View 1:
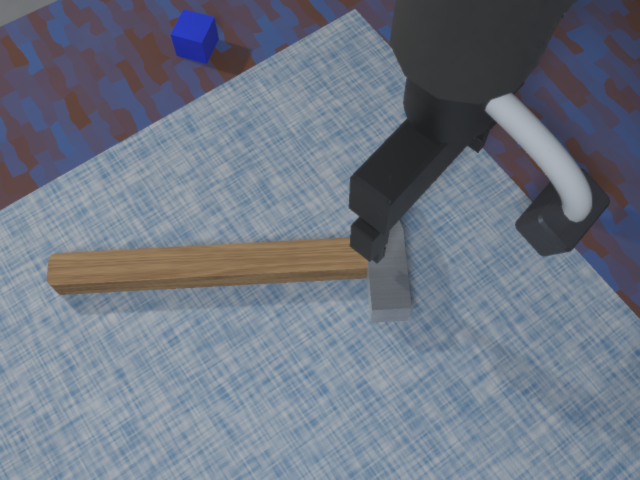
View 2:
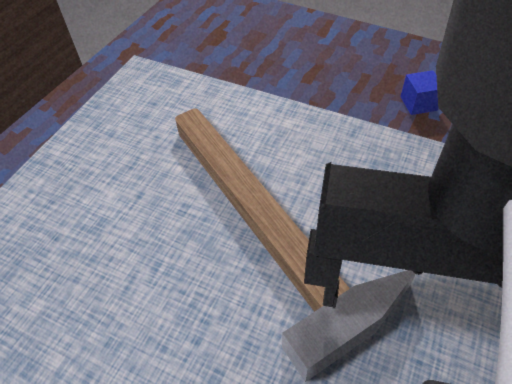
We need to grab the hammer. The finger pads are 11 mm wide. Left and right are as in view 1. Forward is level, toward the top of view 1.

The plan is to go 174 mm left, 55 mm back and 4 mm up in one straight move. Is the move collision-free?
Yes.
